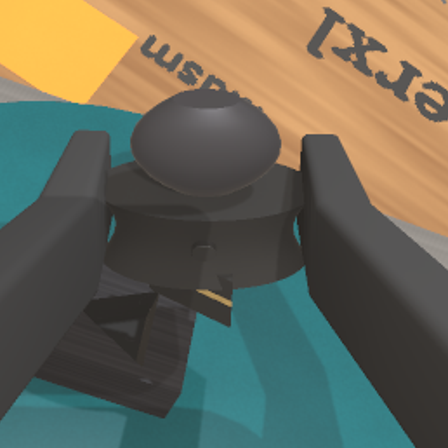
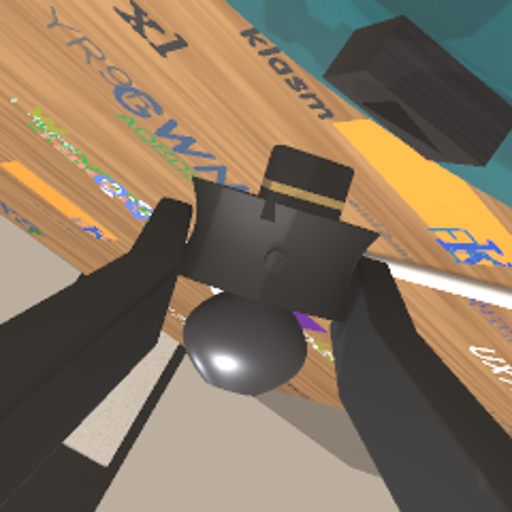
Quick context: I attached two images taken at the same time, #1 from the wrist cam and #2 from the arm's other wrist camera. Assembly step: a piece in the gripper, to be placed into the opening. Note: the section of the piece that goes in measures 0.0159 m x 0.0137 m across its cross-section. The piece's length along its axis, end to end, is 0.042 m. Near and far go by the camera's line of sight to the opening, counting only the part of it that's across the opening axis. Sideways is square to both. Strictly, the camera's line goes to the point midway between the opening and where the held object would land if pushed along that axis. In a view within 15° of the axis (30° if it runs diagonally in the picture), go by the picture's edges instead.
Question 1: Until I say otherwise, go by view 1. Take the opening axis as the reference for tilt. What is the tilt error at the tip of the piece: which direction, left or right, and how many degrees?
Right, 18°
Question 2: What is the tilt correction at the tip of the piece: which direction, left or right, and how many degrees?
Left, 18°
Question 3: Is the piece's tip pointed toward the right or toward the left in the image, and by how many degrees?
Toward the right, 18°
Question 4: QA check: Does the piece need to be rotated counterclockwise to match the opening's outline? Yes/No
No
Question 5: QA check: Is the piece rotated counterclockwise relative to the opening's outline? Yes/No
Yes
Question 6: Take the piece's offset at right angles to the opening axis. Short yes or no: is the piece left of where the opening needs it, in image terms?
No
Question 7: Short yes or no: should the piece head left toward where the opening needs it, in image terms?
Yes
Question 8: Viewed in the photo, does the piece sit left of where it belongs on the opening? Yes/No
No
